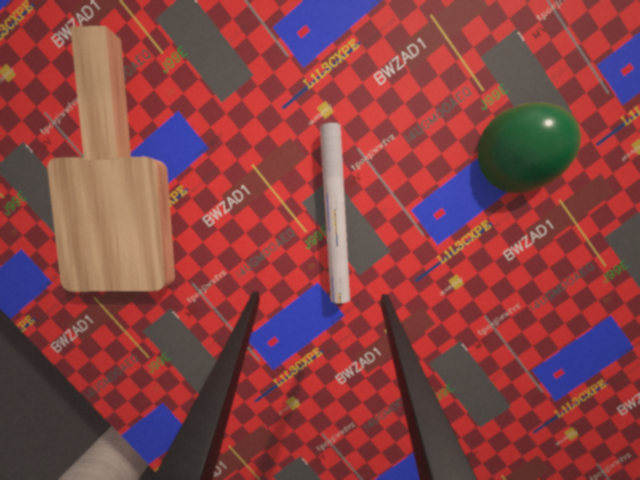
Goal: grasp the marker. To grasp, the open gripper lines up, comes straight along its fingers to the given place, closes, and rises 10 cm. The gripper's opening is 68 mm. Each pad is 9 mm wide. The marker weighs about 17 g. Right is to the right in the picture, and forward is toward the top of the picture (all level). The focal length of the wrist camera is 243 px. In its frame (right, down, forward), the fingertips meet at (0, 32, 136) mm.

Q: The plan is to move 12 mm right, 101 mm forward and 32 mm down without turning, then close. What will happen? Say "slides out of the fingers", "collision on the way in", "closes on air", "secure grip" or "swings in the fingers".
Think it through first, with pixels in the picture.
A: Open fingertips: (286, 127) and (391, 129)
Their height above the table: 43 mm
Way in: clear.
Between the pads: nothing. They close 29 mm short of it.
Answer: closes on air

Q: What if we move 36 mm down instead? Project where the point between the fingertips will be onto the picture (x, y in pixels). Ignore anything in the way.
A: (320, 279)

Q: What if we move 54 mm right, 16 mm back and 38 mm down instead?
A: (395, 301)
